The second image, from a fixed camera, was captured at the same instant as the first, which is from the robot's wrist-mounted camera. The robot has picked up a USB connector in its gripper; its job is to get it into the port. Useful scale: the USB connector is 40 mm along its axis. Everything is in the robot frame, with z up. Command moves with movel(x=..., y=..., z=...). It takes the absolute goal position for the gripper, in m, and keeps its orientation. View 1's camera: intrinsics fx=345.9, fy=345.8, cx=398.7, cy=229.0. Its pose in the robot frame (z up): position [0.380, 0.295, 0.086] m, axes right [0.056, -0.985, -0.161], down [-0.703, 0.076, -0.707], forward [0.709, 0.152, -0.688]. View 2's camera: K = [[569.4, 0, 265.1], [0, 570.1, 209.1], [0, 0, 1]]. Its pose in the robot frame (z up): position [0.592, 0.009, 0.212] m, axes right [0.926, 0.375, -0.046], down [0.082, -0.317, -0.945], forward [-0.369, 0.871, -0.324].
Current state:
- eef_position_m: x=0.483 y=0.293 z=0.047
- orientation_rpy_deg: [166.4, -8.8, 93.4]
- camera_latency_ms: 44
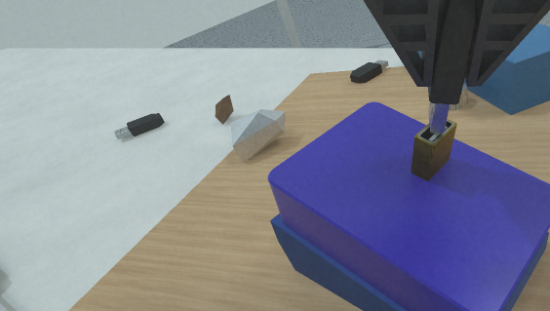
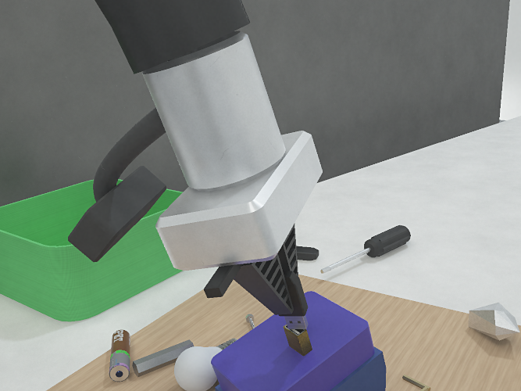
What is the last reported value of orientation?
[166.4, -8.8, 93.4]

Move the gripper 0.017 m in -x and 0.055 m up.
movel(x=0.466, y=0.293, z=0.102)
